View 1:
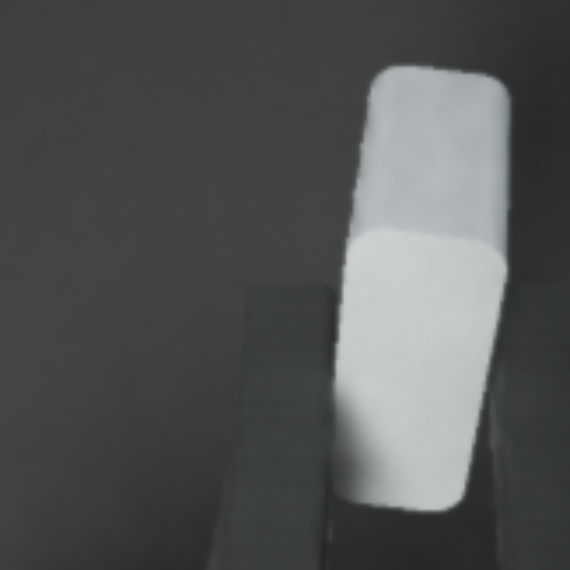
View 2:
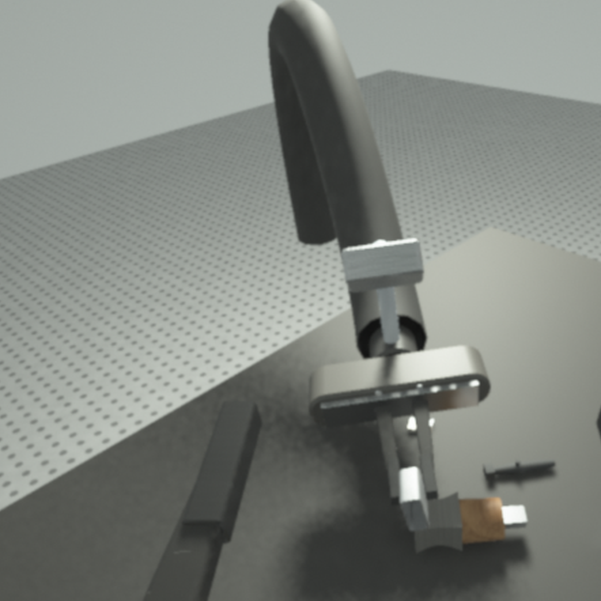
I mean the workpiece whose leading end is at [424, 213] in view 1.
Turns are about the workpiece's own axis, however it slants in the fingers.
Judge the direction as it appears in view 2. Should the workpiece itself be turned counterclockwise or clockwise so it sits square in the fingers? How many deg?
clockwise, 5 degrees

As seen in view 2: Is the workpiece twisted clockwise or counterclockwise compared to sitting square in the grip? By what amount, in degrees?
counterclockwise, 5 degrees

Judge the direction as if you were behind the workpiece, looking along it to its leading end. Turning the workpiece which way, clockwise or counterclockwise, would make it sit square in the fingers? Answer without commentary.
counterclockwise

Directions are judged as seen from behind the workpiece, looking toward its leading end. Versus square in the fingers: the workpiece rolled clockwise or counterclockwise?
clockwise

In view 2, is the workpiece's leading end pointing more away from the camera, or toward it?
toward
